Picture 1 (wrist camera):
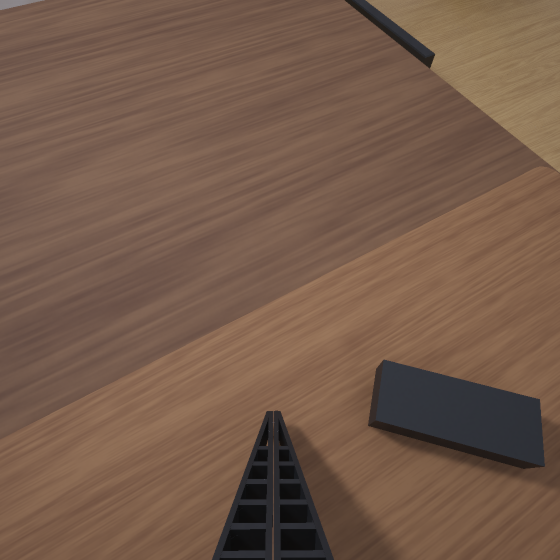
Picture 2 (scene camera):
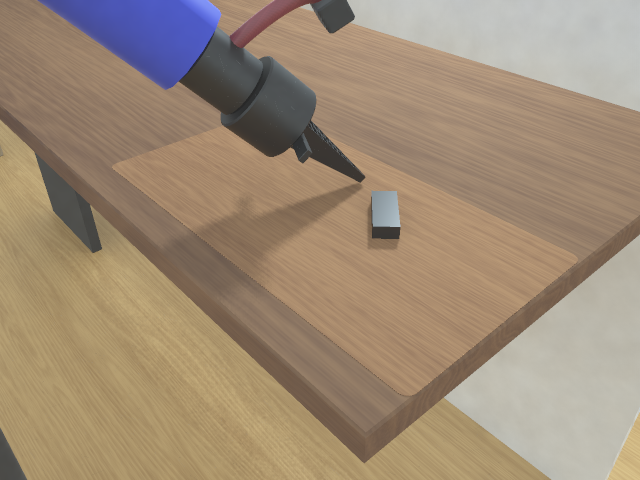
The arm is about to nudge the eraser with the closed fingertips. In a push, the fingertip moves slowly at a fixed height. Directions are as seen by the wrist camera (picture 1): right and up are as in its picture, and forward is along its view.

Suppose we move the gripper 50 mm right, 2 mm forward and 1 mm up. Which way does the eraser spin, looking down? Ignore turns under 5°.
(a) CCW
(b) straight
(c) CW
b
